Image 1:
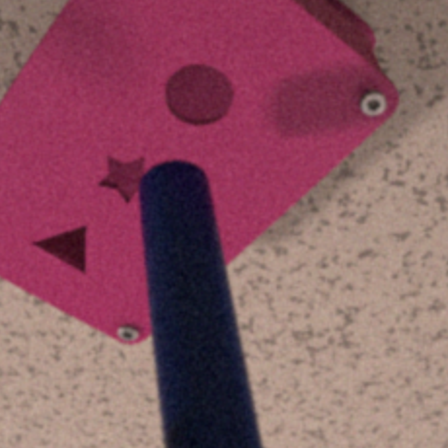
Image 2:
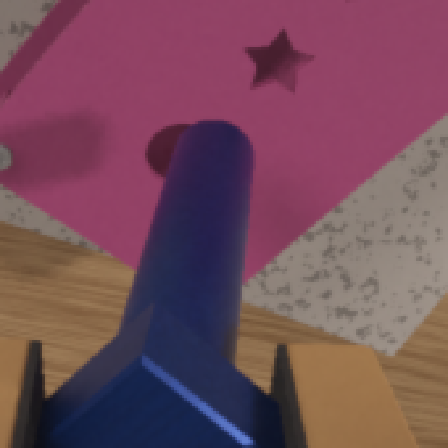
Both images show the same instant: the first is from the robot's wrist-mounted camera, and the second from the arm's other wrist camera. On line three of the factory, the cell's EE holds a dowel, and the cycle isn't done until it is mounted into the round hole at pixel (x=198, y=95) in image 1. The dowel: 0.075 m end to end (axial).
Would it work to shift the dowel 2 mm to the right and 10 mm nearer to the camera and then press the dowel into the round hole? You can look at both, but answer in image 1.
No. Swing the dowel's tail end 11° to the left and 4° nearer to the camera, pivoting on its tip. Then make that move, and slide it straight in.
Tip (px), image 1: (173, 188)
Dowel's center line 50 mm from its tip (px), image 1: (209, 425)
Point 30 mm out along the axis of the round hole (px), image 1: (188, 181)
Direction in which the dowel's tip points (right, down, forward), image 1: [-0.16, -0.72, 0.67]
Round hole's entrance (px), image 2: (181, 155)
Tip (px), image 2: (214, 156)
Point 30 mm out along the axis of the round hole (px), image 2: (192, 243)
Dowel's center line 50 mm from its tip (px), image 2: (181, 320)
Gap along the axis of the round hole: 18 mm
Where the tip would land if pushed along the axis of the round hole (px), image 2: (205, 110)
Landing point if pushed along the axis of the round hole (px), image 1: (181, 137)
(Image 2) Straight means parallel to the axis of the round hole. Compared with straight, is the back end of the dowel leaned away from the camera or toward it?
Toward the camera
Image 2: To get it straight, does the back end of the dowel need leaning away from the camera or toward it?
Away from the camera
